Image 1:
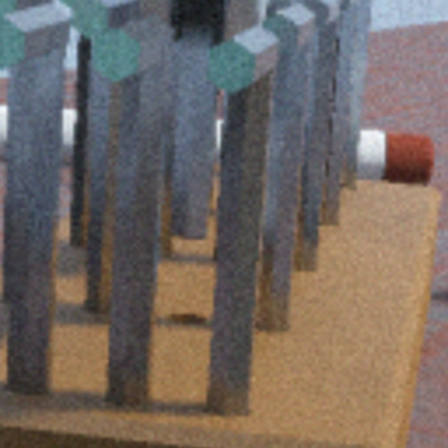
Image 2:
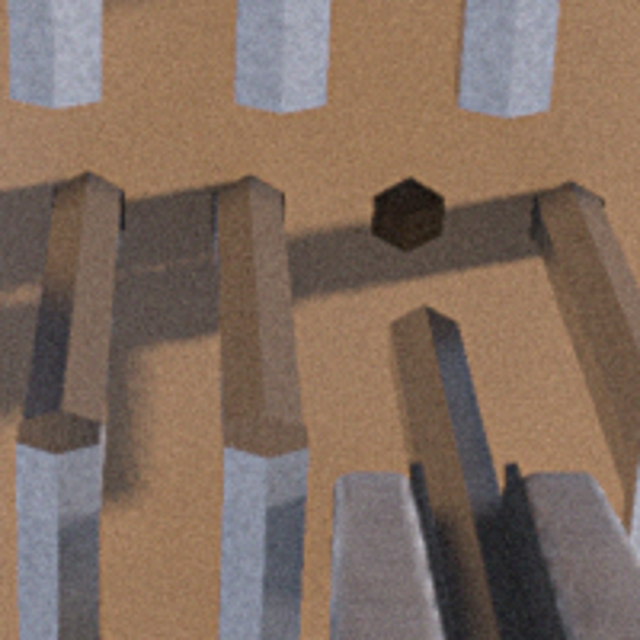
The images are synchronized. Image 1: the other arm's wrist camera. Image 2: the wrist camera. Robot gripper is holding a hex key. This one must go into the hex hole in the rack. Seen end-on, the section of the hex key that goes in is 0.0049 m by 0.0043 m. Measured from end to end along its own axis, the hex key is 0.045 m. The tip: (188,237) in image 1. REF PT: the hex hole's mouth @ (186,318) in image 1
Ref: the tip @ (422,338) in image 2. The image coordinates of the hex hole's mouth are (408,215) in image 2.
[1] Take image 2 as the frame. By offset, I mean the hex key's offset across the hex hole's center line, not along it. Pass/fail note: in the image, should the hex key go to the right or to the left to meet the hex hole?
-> To the right
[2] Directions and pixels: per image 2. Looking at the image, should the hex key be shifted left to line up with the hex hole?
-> No
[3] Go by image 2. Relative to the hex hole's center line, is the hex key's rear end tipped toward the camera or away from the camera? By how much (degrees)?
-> 1° toward
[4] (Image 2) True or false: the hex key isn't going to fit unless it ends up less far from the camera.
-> True
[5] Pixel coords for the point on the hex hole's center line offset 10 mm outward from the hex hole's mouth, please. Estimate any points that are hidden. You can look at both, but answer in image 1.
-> (191,239)
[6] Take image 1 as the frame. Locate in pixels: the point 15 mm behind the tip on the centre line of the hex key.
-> (196,111)
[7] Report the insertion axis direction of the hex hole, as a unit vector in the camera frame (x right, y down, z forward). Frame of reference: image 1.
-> [-0.09, 0.95, 0.28]
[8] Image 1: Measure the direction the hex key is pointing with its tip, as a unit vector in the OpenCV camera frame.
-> [-0.09, 0.96, 0.27]
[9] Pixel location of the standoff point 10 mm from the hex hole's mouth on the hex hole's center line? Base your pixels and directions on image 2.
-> (421,275)
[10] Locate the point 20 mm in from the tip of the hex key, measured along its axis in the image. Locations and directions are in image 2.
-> (455,489)
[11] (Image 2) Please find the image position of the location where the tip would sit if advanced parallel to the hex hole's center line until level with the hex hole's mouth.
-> (407,268)
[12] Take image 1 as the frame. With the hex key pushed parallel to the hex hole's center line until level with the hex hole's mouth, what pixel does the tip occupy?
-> (183,326)
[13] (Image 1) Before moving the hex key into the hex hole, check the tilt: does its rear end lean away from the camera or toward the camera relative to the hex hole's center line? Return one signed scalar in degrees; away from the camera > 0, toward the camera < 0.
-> 1
